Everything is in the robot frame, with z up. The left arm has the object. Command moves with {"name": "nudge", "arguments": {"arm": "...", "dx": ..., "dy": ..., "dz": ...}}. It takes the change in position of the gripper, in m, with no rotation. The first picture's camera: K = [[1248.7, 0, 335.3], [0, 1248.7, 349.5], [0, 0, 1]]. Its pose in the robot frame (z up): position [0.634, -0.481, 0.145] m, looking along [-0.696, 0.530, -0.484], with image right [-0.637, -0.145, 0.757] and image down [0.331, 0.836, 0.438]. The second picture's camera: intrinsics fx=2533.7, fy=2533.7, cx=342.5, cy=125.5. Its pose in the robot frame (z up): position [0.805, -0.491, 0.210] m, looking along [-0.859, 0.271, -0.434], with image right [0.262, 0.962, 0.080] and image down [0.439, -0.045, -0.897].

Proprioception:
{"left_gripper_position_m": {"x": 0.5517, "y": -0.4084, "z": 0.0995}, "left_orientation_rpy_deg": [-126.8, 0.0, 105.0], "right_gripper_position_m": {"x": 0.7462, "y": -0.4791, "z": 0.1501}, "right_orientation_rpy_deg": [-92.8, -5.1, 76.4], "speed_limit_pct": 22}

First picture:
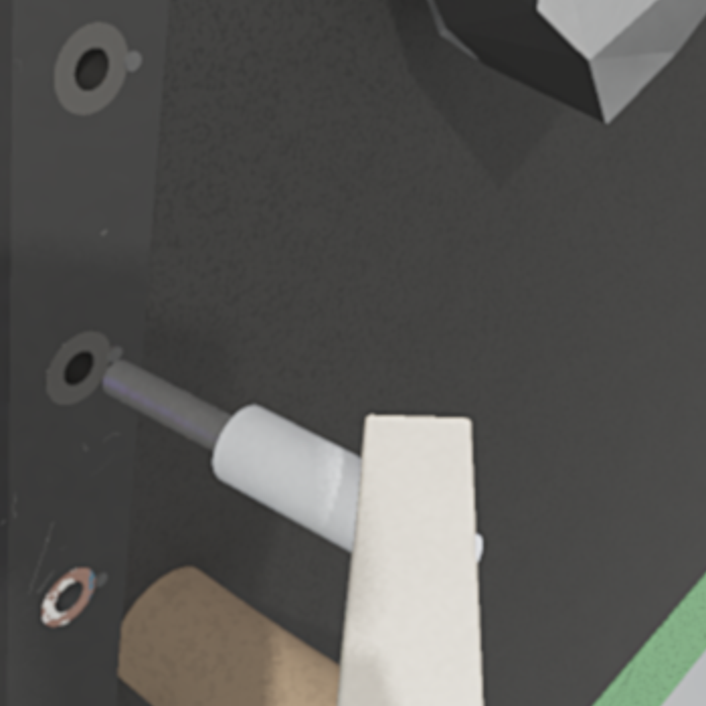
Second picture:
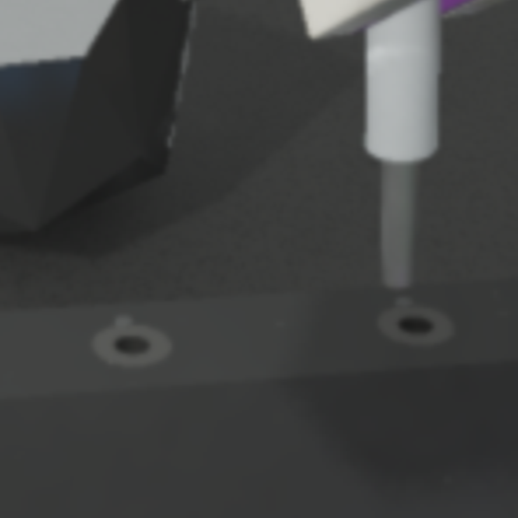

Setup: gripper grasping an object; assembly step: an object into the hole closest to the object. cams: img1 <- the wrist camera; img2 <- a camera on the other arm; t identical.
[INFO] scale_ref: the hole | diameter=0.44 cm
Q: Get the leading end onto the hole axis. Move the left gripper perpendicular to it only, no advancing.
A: {"name": "nudge", "arguments": {"arm": "left", "dx": -0.0009, "dy": 0.0029, "dz": 0.0000}}
